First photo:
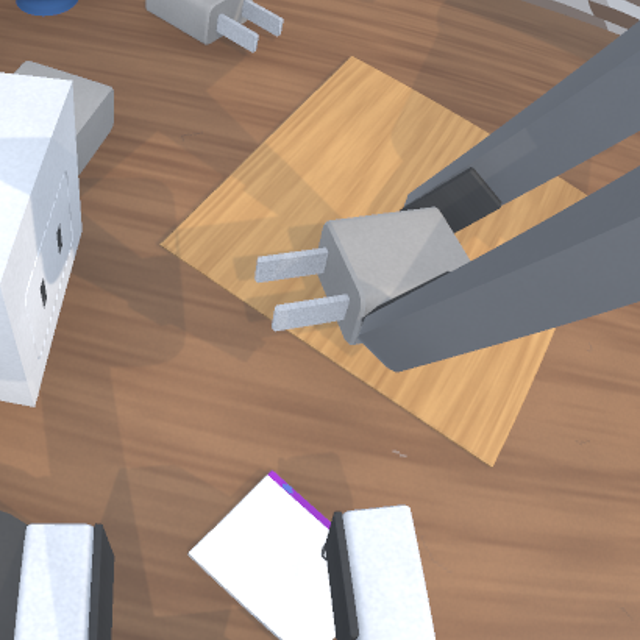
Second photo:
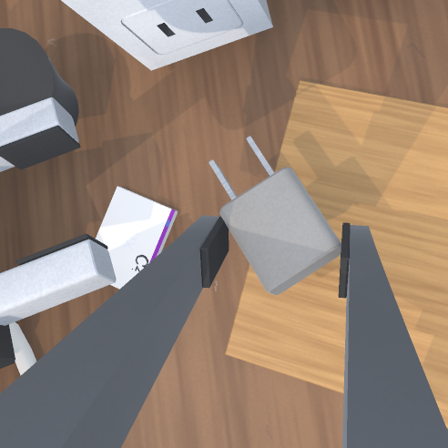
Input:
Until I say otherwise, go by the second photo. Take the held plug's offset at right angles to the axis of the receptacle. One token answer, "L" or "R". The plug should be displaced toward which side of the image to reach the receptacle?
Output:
L
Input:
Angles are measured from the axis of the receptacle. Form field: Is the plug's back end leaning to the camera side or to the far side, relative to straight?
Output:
The back end leans 8° to the camera side.
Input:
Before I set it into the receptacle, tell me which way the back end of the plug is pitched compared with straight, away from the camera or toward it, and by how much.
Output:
Toward the camera by 8°
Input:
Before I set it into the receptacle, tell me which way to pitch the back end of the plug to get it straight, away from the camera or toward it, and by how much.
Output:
Away from the camera by 8°
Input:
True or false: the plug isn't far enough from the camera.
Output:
False
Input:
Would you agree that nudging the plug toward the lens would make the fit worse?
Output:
No
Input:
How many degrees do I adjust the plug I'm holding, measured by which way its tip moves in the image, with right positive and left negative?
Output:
17°
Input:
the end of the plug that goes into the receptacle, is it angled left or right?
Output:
left
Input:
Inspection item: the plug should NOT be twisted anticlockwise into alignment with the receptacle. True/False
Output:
False
